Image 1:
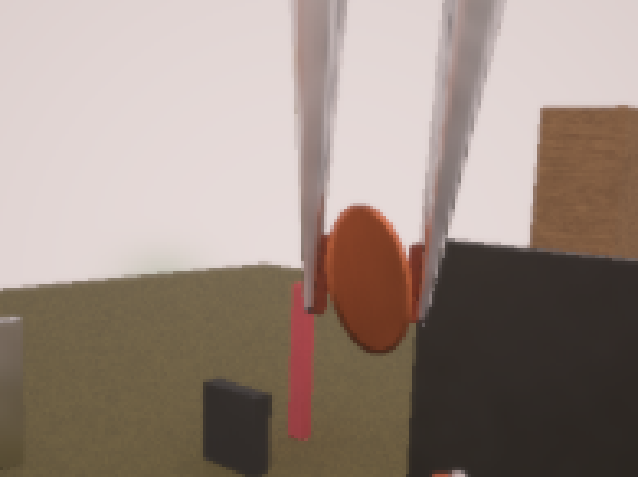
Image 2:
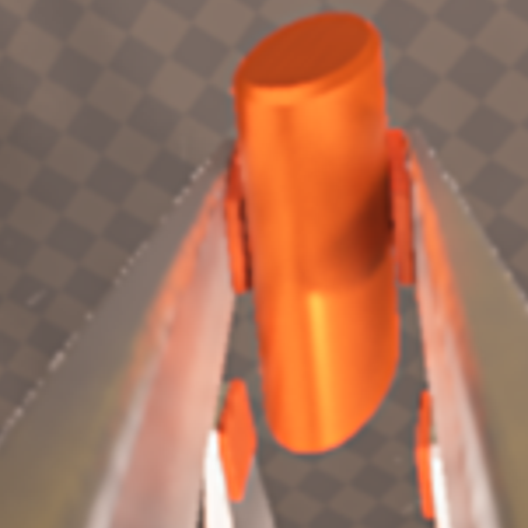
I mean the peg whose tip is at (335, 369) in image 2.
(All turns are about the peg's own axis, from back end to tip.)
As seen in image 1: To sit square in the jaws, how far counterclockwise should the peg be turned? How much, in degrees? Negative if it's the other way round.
-16

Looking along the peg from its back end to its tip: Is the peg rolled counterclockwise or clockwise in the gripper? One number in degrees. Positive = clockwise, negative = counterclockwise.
16

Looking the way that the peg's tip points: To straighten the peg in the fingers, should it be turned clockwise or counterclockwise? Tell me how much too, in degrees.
Counterclockwise, 16 degrees
